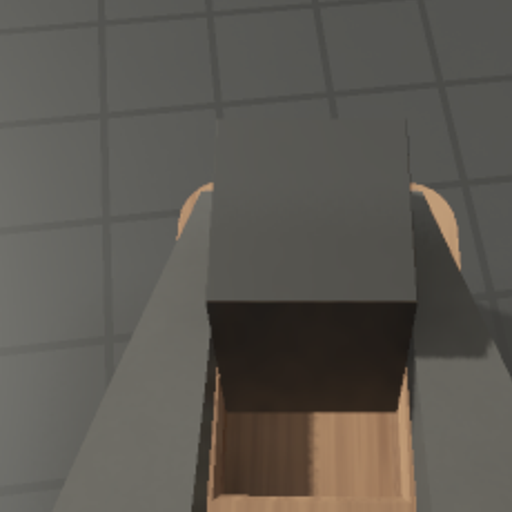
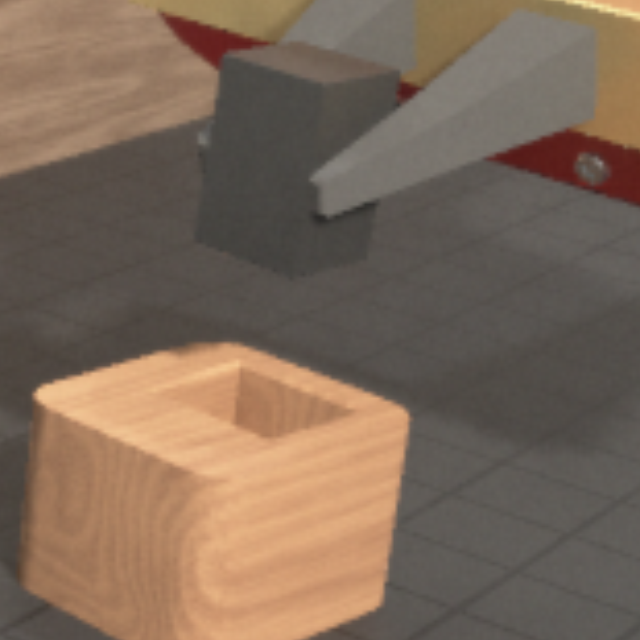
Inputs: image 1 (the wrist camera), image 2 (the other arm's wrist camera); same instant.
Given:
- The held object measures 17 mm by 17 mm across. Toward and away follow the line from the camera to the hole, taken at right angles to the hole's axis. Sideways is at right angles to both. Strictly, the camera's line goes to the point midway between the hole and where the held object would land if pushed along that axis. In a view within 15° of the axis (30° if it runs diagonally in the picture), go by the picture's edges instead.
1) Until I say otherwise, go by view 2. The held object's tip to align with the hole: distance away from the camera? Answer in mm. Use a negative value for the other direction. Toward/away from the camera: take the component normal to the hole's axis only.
0.4
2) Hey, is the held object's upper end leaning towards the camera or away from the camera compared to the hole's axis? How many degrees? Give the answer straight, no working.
towards, 1 degree
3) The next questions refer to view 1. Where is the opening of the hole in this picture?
[311, 401]
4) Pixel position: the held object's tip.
[311, 329]
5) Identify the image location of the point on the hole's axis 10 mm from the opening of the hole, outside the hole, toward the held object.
[314, 372]
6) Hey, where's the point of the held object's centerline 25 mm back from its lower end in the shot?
[311, 222]
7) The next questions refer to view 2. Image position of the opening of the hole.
[254, 397]
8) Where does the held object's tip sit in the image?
[279, 250]
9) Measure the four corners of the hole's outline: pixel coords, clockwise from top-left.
[150, 388], [241, 361], [360, 407], [269, 437]
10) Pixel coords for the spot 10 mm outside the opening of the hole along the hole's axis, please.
[263, 334]
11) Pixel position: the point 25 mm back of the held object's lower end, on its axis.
[307, 83]
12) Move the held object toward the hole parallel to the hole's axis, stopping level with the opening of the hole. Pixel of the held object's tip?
[260, 399]
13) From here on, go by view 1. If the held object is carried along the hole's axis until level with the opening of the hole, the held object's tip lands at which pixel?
[304, 402]
